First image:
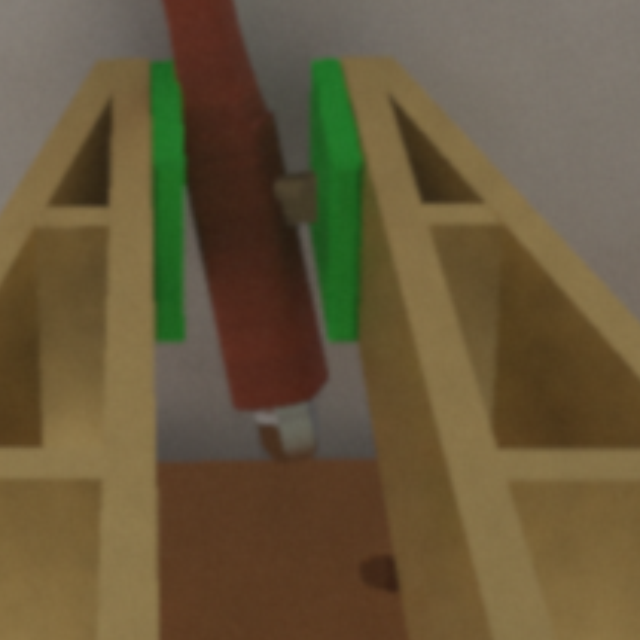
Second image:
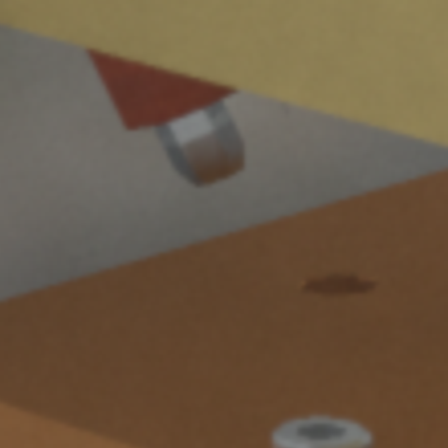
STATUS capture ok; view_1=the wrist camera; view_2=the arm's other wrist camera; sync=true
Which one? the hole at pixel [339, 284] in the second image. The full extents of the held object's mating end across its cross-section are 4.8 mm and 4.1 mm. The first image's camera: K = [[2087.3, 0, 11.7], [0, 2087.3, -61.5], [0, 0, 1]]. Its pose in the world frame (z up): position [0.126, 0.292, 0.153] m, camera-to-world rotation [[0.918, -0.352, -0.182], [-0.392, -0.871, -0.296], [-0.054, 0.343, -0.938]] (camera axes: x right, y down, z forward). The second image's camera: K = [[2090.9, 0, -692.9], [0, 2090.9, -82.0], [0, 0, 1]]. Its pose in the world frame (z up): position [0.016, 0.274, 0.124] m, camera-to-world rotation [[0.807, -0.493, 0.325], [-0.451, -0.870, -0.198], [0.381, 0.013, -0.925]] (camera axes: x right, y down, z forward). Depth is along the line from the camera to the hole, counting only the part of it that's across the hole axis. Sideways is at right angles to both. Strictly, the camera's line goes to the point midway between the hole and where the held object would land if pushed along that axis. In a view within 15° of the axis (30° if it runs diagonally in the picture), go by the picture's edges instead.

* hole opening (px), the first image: (389, 571)
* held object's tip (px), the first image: (295, 456)
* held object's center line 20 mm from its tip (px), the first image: (240, 199)
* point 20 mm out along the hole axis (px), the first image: (391, 341)
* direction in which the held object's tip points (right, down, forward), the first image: [0.21, 0.98, 0.03]
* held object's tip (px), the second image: (220, 177)
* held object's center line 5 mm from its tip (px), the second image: (185, 109)
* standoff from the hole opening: 9 mm
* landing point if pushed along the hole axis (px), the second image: (234, 301)
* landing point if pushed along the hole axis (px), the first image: (296, 552)
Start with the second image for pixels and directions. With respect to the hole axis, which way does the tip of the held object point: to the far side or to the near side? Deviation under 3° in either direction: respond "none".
near side
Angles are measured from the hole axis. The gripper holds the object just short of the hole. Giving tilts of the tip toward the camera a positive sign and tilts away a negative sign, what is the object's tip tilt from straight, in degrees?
+5°
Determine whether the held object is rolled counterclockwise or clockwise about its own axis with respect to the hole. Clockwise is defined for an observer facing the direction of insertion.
clockwise
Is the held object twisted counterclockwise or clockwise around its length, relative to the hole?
clockwise
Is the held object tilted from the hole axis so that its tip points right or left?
right
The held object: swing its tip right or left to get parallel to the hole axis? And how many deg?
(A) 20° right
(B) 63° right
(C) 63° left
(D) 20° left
D
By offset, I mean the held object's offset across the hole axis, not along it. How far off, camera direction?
3 mm too close to the camera.
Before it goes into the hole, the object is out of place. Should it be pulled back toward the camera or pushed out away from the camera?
Pushed out
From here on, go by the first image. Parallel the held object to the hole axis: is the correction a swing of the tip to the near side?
no
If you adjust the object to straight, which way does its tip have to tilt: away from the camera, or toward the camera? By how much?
Away from the camera, 16 degrees
